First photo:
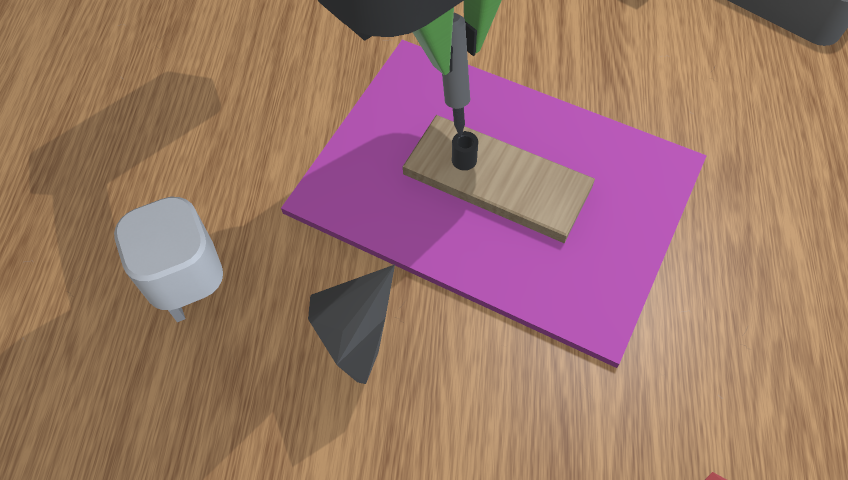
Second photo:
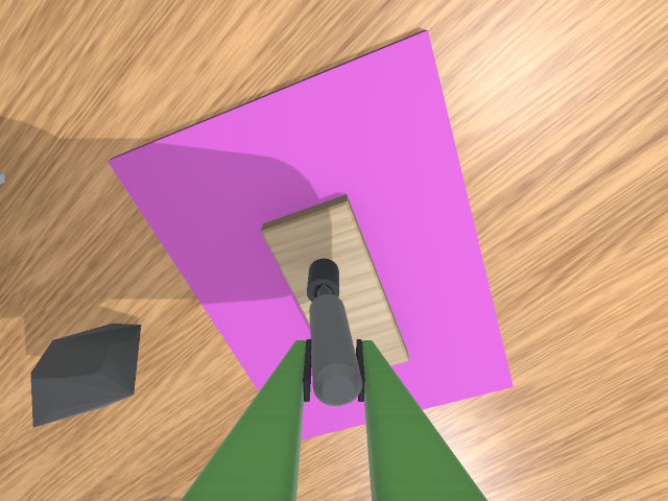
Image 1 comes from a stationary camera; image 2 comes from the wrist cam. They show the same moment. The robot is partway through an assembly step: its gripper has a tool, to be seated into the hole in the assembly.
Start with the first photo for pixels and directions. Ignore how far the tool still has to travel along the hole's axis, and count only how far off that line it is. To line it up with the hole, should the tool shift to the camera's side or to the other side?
the camera's side
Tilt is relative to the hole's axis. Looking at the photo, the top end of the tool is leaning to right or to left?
left
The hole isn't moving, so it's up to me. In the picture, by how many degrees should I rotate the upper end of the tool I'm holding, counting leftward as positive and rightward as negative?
-5°
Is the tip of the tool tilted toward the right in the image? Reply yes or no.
yes
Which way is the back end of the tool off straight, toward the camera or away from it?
Away from the camera, by 12°.
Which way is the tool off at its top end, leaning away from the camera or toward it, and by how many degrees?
Away from the camera, 12°
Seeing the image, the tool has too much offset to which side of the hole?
The left
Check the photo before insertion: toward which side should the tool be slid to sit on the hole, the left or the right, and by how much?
The right, 2 mm
